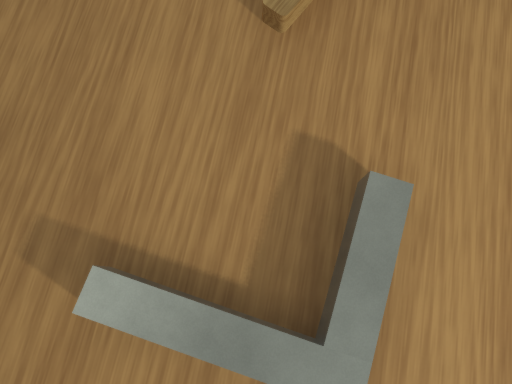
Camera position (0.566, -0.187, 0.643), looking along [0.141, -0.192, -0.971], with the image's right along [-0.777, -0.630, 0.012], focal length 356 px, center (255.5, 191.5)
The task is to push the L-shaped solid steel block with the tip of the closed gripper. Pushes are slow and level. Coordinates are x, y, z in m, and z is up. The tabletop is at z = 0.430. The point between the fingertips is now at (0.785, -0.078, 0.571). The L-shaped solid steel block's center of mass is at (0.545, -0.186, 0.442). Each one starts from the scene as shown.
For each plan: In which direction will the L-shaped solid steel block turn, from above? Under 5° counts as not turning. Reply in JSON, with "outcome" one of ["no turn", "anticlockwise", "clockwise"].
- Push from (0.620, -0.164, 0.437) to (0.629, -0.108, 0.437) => {"outcome": "anticlockwise"}
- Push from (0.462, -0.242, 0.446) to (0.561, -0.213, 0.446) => {"outcome": "anticlockwise"}
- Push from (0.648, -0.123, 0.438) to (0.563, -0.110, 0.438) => {"outcome": "anticlockwise"}
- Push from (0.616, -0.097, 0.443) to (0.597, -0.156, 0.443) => {"outcome": "clockwise"}
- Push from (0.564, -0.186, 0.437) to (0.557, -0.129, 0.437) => {"outcome": "anticlockwise"}
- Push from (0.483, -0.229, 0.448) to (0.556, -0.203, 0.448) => {"outcome": "anticlockwise"}
